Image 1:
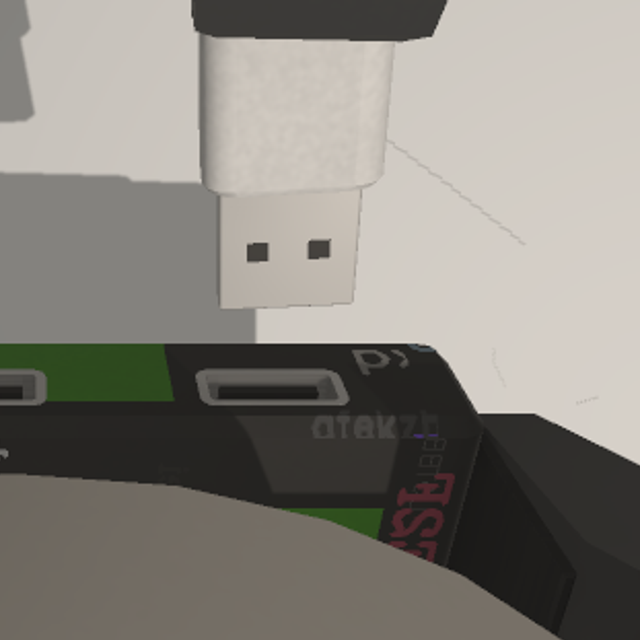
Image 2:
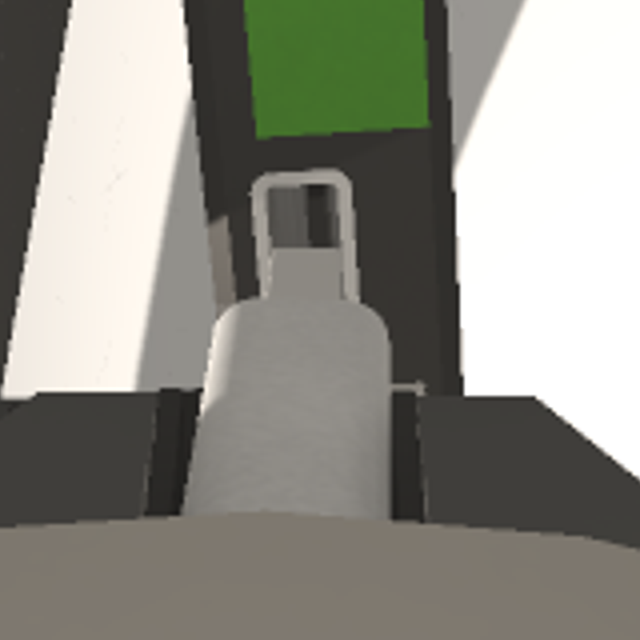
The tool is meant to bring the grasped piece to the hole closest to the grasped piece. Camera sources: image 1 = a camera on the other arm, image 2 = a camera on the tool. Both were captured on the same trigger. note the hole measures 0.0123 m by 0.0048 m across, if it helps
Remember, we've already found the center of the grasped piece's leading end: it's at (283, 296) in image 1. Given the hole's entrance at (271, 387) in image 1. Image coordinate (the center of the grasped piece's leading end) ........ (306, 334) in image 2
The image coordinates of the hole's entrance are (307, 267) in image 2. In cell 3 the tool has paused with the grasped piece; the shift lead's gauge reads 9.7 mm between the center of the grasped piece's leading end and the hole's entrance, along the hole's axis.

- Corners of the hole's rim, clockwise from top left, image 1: (204, 374), (329, 374), (339, 400), (210, 400)
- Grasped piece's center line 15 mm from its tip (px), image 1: (289, 138)
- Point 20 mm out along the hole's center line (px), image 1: (299, 189)
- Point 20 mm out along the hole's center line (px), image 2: (306, 415)
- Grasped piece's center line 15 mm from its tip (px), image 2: (298, 433)
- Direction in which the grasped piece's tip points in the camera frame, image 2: [0.01, -0.45, 0.89]
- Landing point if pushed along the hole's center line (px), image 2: (307, 267)
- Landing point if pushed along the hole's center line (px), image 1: (270, 387)
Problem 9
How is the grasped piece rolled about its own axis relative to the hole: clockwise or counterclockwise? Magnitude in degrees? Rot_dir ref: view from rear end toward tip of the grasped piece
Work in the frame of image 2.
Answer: 5° clockwise
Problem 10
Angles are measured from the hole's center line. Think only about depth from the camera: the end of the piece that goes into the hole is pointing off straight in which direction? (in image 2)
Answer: Away from the camera
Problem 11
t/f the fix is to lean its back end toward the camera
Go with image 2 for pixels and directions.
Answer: false
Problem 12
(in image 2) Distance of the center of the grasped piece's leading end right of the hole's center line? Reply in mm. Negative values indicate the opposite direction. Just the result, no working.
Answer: 0.0
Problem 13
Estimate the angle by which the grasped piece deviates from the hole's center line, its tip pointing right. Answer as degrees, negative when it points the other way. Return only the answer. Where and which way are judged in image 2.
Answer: 2
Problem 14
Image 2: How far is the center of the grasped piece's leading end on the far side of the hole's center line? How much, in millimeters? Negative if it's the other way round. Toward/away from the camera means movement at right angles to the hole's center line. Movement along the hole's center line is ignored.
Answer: 0.0
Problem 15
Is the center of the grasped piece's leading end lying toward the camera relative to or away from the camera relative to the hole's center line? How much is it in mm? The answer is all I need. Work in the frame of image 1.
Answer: 0.0 mm
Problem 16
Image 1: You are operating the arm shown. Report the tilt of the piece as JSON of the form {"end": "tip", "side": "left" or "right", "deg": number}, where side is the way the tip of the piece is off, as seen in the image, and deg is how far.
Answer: {"end": "tip", "side": "right", "deg": 5}
